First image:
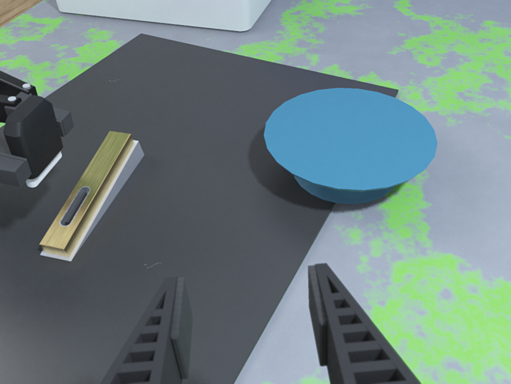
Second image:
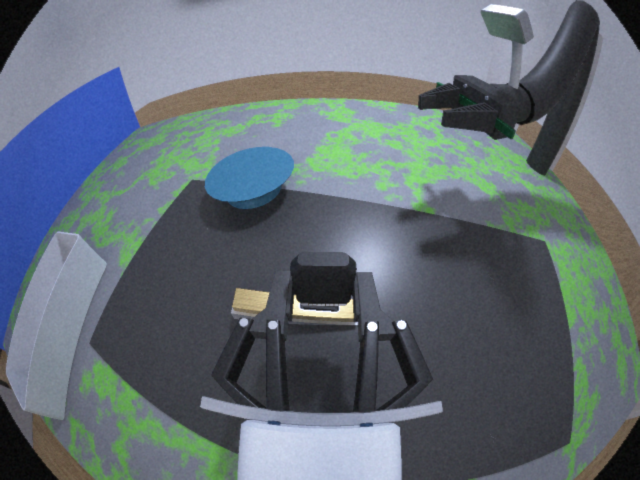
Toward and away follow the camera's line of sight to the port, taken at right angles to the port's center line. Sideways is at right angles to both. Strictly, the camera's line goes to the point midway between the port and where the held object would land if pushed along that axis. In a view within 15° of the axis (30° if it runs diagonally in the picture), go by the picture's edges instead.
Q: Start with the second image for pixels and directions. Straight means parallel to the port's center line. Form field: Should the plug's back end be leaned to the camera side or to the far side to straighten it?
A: The back end should be leaned 3.8° to the camera side.
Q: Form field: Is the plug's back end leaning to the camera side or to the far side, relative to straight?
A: The back end leans 3.8° to the far side.
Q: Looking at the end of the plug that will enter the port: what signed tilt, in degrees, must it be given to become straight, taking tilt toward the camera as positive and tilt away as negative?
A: -3.8°
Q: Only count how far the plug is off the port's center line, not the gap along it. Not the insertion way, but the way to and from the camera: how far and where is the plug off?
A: 8 mm too close to the camera
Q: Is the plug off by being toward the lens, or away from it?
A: Toward the lens, 8 mm.
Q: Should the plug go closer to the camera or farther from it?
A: Farther
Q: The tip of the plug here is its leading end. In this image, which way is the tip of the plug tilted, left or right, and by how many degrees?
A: Right, 9.4 degrees
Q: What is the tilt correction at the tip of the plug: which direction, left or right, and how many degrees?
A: Left, 9.4°
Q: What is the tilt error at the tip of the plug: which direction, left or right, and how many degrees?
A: Right, 9.4°
